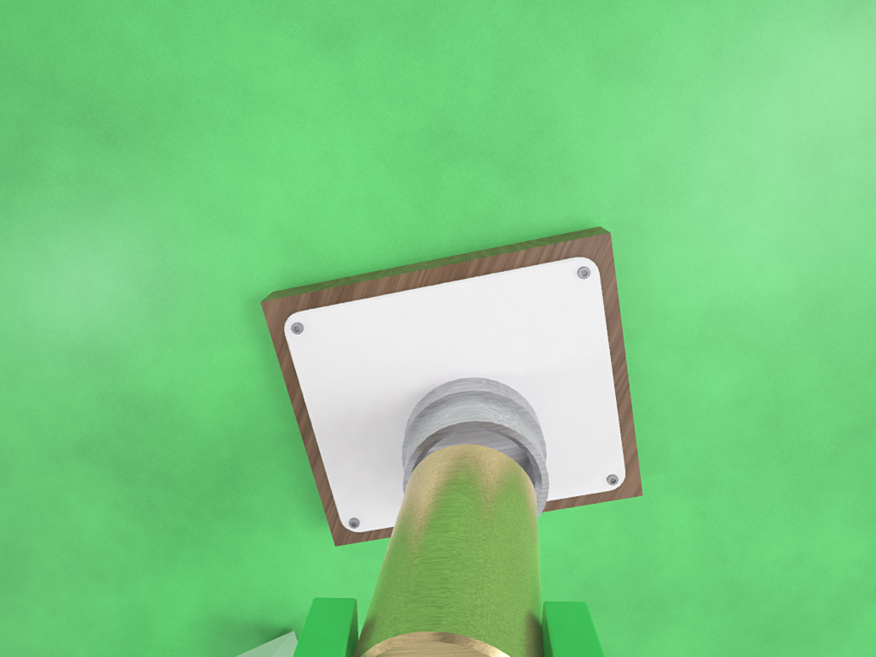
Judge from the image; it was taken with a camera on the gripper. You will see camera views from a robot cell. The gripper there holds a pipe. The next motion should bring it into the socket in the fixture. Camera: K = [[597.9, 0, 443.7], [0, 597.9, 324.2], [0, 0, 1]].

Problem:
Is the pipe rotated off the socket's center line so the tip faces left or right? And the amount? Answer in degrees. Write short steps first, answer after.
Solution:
Tip at x=470, y=502
50 mm back along its center line: x=452, y=638
If it were straight, that would be at x=476, y=635
The difference has a component of 23.8 px left
At about 4.56 px/mm, that's 23.8 / 4.56 = 5.2 mm
Its back end leans asin(5.2 / 50) = 6° that way, so its tip points right
So: 6 degrees right
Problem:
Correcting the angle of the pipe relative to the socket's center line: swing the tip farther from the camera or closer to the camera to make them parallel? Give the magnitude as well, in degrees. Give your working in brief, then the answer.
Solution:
If it were straight, the pipe would be seen about 34° from end-on
It's seen about 35° from end-on
Its back end leans 35 - 34 = 1° farther from the camera, so its tip points closer to the camera
So: 1 degree farther
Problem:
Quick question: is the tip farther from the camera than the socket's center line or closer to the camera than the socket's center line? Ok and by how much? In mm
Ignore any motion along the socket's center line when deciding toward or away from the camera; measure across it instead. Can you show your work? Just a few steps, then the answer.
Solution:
Tip at x=470, y=502, socket at x=475, y=487
Gap along the axis ≈ 18.2 mm
Pushed straight in, it lands at x=469, y=470
Its miss has a component of 17.2 px closer to the camera
Scale that way ≈ 2.67 px/mm
Offset = 17.2 / 2.67 = 6.4 mm
So: 6.4 mm closer
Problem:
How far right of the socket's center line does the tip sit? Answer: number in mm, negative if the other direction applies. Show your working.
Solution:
Tip at x=470, y=502, socket at x=475, y=487
Gap along the axis ≈ 18.2 mm
Pushed straight in, it lands at x=469, y=470
Its miss has a component of 5.9 px left
Scale that way ≈ 3.04 px/mm
Offset = 5.9 / 3.04 = 1.9 mm
So: -1.9
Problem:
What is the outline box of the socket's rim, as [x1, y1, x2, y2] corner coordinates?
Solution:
[416, 433, 536, 537]
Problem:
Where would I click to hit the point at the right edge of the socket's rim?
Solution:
x=536, y=484
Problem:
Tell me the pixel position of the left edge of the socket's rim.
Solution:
x=416, y=489
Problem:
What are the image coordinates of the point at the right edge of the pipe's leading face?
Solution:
x=537, y=503
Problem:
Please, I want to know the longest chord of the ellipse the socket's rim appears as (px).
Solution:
120
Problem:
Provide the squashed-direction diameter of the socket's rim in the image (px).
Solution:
104
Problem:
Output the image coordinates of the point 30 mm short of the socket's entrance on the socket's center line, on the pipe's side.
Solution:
x=479, y=546
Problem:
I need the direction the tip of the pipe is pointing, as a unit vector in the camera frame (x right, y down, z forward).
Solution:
[0.12, -0.32, 0.94]
